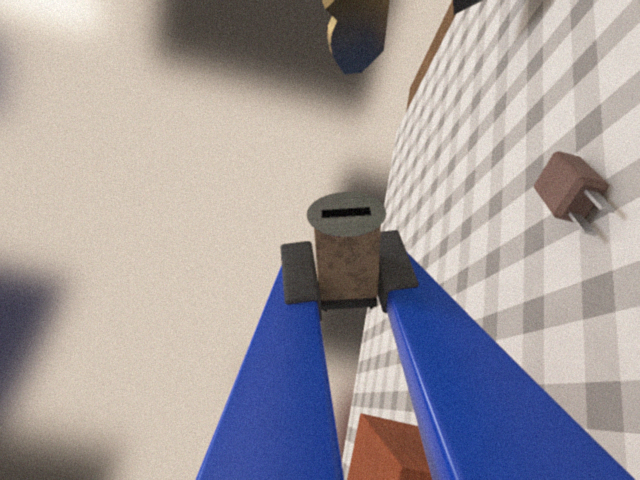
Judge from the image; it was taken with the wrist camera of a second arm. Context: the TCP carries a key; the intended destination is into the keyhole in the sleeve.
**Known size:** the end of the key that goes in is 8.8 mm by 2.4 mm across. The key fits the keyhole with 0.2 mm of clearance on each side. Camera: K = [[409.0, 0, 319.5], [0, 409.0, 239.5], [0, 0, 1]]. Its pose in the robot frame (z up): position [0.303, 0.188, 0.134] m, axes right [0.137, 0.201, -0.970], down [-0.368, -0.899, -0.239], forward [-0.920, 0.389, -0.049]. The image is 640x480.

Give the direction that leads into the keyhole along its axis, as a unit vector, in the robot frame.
[-0.84, -0.46, -0.27]

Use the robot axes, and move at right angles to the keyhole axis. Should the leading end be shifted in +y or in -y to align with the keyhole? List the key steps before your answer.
Move right ≈ -1.1 mm, along [0.21, 0.18, -0.96]
Move away from the camera ≈ -0.7 mm, along [-0.50, 0.87, 0.06]
y: -1.1 × 0.18 + -0.7 × 0.87 = -0.8 mm
So: -y

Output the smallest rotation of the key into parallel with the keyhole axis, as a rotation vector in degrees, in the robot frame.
[-2, -5, 14]

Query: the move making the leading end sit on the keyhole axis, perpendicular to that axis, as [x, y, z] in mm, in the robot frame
[0.1, -0.8, 1.0]

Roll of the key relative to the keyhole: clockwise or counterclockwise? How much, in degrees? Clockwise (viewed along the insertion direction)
8° counterclockwise

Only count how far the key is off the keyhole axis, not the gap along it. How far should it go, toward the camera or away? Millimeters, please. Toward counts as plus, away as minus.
+0.7 mm

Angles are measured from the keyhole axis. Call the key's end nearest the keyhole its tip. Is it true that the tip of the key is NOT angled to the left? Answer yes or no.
no

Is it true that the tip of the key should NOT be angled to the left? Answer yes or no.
yes

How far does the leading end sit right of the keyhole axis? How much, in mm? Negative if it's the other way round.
1.1

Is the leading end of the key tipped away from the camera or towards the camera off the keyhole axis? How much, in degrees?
15° away

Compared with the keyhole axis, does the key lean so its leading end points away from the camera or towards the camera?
Away

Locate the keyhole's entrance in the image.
(346, 212)

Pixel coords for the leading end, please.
(351, 69)

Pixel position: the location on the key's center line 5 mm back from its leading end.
(352, 35)

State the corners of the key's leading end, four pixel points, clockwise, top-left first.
(340, 66), (357, 64), (361, 72), (344, 74)

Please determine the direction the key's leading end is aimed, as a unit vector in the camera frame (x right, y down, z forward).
[0.01, 0.61, 0.79]

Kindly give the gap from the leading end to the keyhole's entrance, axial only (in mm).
25.2

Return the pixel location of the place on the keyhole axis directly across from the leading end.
(343, 71)

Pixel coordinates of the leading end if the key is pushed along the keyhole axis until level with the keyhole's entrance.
(352, 210)
